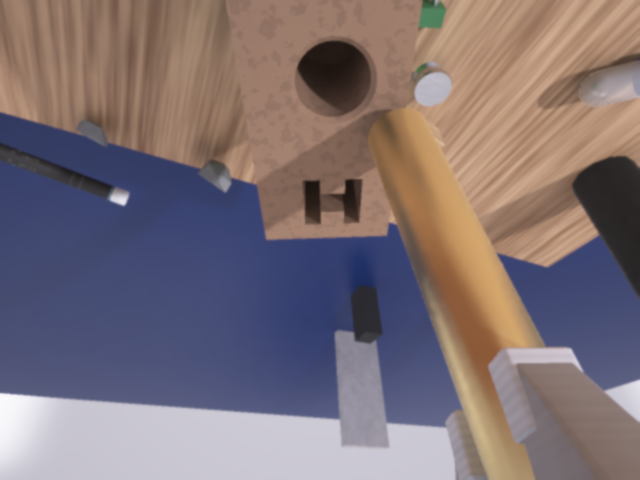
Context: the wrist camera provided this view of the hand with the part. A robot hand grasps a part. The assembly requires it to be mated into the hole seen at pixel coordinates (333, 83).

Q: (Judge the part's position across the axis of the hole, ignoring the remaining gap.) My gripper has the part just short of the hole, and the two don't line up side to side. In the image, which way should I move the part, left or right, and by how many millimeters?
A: Left, 17 mm
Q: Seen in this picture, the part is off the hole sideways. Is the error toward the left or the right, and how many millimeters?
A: Toward the right, 17 mm
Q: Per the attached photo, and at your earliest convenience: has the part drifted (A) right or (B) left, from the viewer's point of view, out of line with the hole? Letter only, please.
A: A
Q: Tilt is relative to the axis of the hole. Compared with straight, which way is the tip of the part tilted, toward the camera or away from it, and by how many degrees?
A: Toward the camera, 9°
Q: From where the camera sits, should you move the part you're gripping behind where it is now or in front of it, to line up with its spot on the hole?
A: In front
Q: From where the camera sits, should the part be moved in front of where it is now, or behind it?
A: in front
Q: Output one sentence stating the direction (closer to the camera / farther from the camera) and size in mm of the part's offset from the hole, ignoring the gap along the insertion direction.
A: The part is 24 mm farther from the camera.
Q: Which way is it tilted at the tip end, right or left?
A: left
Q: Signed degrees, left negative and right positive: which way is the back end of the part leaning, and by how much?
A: +5°
